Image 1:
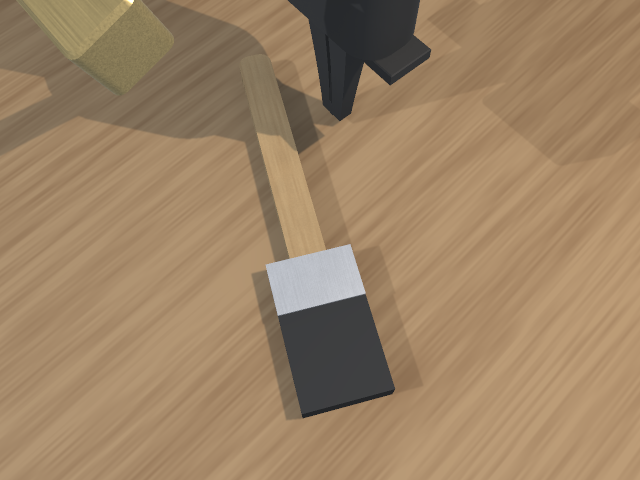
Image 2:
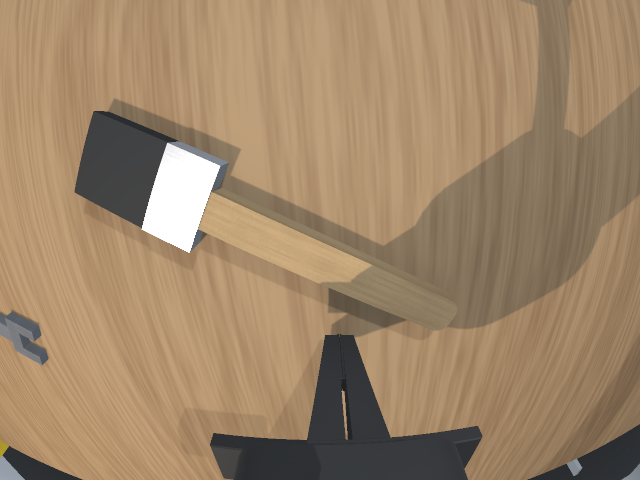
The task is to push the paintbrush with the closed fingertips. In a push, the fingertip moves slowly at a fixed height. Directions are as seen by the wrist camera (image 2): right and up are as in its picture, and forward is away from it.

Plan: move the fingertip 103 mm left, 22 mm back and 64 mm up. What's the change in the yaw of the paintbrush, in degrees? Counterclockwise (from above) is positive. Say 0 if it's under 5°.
0
